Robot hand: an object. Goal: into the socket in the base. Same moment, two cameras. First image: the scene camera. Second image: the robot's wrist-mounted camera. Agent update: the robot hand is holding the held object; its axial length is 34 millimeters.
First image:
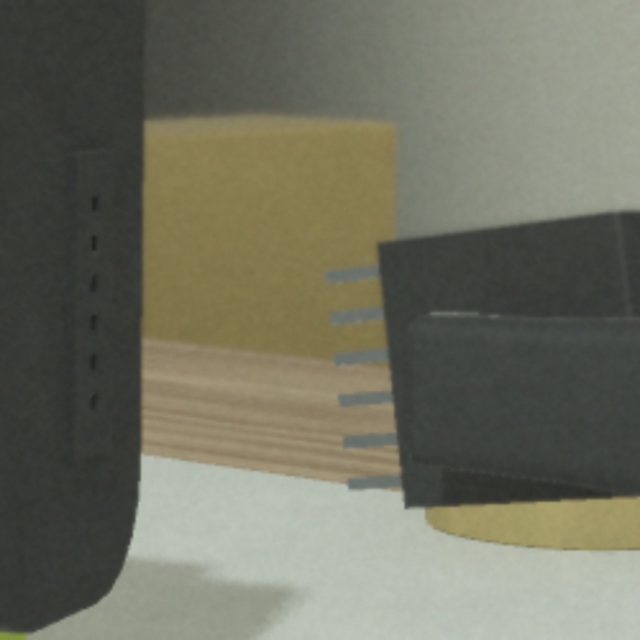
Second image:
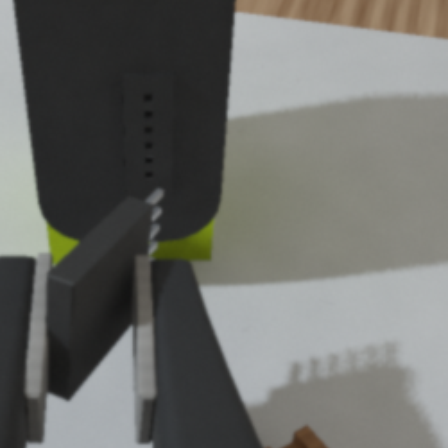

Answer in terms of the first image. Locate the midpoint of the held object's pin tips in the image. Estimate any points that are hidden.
(340, 380)
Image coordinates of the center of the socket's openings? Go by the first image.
(95, 303)
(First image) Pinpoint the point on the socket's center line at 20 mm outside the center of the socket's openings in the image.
(316, 317)
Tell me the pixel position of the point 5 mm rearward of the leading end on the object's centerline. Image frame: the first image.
(383, 376)
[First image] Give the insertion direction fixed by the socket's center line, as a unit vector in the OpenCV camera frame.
[-0.87, -0.01, 0.49]
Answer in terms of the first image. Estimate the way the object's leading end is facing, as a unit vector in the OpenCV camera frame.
[-0.54, 0.16, 0.82]
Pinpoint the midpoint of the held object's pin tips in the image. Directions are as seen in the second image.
(155, 235)
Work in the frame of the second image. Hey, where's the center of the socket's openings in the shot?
(148, 138)
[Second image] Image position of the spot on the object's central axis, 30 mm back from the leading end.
(69, 328)
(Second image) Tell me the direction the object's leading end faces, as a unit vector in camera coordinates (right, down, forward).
[0.41, -0.48, 0.77]
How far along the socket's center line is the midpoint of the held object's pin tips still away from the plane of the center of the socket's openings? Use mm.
22 mm
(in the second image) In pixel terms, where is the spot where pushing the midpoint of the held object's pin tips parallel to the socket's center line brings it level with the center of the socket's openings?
(150, 160)
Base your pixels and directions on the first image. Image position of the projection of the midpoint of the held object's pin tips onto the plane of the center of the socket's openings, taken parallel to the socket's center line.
(96, 362)
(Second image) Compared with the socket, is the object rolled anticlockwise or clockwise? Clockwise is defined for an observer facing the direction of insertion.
clockwise
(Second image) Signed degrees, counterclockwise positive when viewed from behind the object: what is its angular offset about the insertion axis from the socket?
-4
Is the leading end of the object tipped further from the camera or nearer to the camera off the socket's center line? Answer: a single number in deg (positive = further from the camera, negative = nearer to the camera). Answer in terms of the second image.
13
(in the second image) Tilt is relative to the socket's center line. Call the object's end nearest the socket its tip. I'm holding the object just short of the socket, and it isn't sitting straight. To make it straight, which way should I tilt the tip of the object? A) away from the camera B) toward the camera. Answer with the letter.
B
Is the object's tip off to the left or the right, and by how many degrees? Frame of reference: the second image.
The right, 26°
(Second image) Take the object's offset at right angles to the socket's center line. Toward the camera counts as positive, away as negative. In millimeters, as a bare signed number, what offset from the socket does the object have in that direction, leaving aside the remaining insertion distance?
-5
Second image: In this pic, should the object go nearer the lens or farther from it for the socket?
Nearer
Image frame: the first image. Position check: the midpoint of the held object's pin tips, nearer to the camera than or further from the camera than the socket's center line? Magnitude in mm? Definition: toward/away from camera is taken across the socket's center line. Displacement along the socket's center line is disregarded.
further, 1 mm
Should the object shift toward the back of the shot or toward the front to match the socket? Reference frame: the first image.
Toward the front
